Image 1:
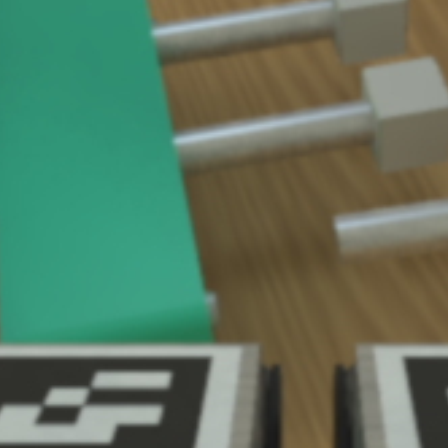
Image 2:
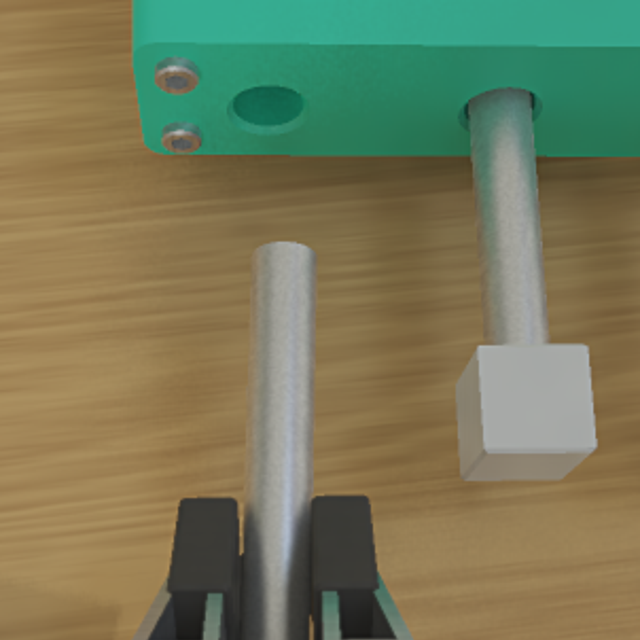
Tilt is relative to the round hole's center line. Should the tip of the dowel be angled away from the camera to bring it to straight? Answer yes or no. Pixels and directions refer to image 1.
no
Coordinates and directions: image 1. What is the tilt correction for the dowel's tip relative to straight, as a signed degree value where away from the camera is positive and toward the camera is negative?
-2°
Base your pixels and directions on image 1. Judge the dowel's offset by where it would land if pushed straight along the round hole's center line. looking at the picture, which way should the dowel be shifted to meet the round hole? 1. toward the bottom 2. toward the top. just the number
1
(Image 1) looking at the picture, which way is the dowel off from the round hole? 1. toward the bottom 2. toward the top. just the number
2
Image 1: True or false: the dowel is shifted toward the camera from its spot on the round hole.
True
